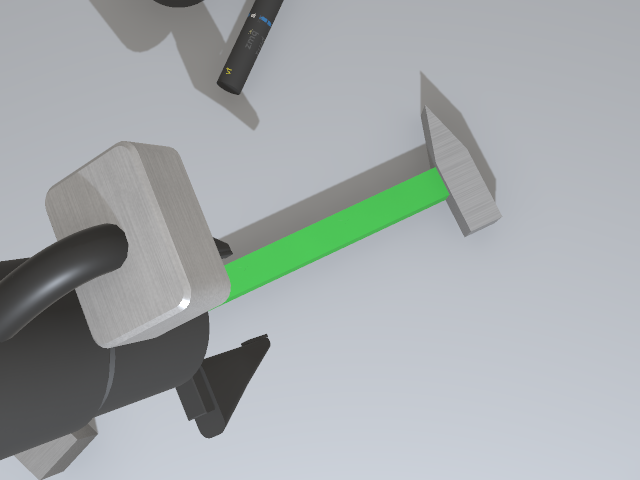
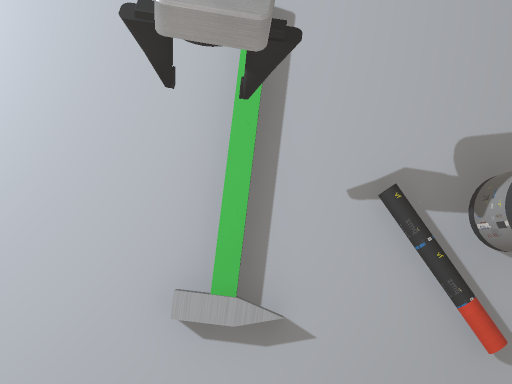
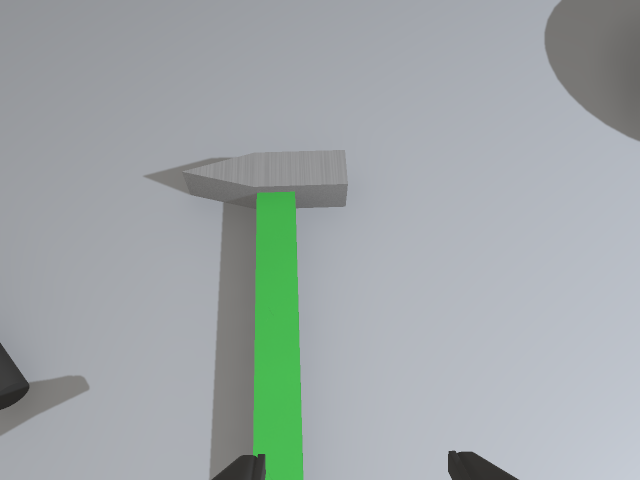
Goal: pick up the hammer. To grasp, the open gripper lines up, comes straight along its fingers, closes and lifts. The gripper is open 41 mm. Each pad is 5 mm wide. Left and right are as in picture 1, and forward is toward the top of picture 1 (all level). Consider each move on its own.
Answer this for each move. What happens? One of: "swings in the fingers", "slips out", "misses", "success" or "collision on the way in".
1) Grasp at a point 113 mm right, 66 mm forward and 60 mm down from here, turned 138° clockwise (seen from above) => misses
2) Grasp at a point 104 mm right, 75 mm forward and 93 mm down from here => success
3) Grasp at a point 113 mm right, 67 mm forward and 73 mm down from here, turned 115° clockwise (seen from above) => misses
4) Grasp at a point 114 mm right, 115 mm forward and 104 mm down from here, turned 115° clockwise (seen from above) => collision on the way in
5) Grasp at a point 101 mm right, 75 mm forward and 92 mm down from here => success
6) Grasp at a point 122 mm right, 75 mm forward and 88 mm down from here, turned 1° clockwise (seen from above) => collision on the way in
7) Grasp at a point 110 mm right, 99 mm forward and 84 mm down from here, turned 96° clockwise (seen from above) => success
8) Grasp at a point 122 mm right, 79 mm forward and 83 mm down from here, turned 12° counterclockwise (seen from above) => collision on the way in
